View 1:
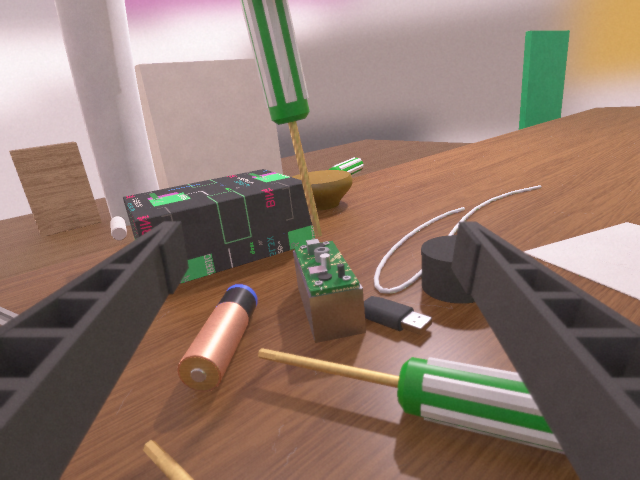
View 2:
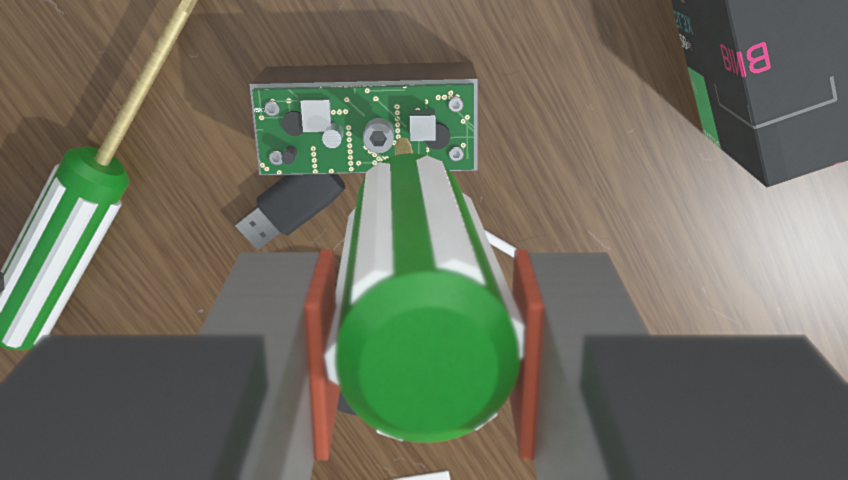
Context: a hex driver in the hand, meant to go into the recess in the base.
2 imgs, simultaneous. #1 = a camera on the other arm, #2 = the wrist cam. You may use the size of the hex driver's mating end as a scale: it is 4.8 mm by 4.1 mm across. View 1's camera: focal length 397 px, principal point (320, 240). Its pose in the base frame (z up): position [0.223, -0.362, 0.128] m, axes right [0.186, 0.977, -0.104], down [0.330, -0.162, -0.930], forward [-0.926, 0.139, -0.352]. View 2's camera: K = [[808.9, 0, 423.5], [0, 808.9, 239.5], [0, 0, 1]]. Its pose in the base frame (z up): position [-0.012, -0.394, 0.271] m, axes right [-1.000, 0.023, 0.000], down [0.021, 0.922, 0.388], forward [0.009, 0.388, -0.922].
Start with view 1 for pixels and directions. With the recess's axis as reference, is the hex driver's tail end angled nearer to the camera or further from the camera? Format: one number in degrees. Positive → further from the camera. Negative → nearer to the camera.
+2
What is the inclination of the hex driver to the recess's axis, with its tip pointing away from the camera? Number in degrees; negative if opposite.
-2
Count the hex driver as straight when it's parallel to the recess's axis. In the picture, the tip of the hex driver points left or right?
right
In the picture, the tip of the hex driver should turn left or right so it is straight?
left
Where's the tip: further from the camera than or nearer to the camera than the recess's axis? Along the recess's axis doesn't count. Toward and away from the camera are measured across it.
further
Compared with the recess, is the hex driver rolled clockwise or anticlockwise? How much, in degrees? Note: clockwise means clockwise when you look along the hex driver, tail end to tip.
clockwise, 1°
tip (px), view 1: (318, 236)
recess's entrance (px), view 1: (321, 249)
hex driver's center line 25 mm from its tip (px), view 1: (309, 197)
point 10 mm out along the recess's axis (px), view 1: (319, 233)
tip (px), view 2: (402, 144)
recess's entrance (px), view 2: (378, 138)
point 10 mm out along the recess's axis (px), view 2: (376, 148)
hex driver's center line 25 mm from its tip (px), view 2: (404, 161)
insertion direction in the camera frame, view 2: [0.00, -0.39, 0.92]
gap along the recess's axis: 6 mm
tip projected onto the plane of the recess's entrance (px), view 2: (403, 139)
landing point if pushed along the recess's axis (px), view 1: (319, 245)
